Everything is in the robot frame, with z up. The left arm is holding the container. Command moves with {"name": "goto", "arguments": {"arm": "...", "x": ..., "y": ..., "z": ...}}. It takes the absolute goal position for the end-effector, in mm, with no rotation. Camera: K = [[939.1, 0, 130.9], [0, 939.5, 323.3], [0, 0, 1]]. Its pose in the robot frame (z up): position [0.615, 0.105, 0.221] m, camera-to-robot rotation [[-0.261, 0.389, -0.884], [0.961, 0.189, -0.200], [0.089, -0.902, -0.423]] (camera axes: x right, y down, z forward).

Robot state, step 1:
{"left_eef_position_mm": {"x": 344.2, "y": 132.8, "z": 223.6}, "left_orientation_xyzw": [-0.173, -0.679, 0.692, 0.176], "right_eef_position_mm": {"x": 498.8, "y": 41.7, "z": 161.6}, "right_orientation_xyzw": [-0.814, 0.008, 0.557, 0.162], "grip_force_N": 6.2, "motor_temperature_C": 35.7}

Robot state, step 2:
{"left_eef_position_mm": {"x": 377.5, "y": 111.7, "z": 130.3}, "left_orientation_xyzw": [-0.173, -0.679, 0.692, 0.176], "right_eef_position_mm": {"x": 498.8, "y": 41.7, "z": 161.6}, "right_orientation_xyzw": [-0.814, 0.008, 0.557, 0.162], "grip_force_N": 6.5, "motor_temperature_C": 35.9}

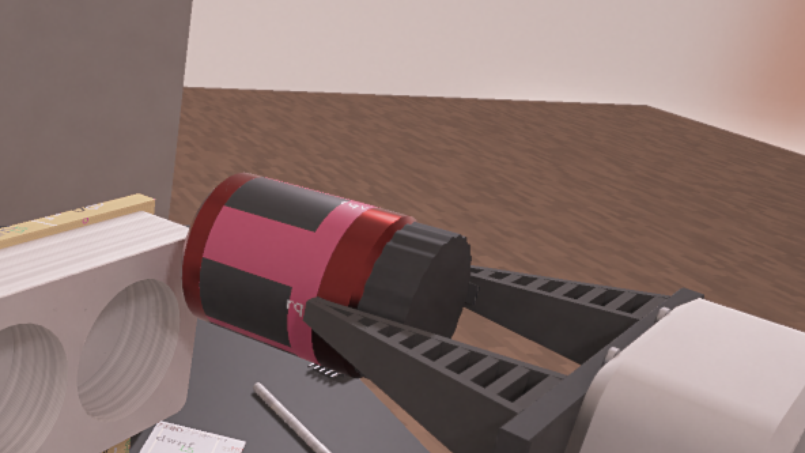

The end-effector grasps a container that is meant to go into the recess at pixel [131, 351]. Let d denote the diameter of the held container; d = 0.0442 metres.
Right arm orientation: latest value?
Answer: [-0.814, 0.008, 0.557, 0.162]
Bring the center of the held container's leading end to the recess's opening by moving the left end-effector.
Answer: {"name": "goto", "arguments": {"arm": "left", "x": 389.2, "y": 90.5, "z": 96.7}}
